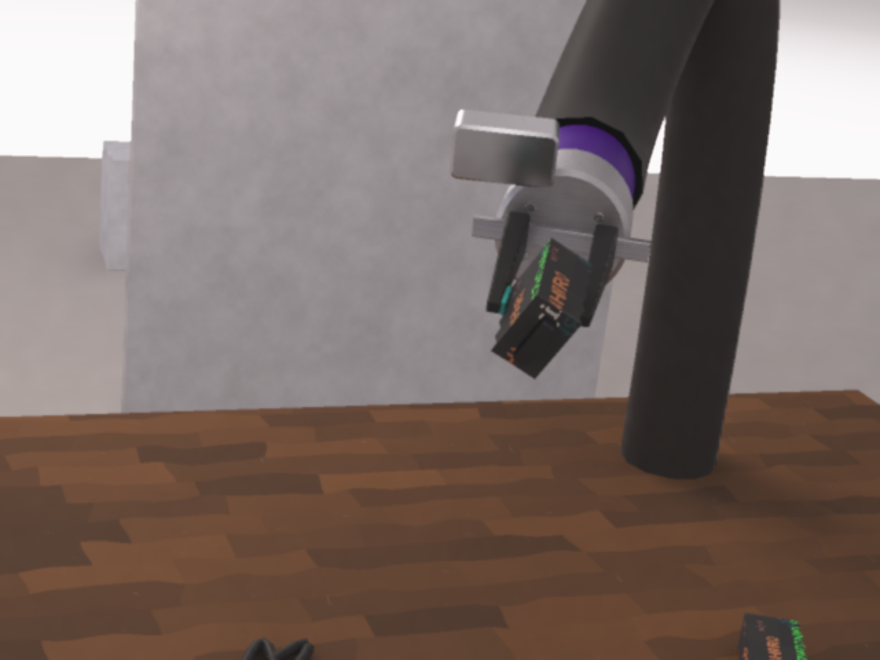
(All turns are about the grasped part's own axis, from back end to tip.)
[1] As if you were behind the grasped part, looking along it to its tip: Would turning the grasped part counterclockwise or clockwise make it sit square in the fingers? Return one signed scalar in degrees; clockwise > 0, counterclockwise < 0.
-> 28

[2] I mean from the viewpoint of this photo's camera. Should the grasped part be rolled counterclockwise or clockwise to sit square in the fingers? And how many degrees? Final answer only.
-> 28 deg counterclockwise
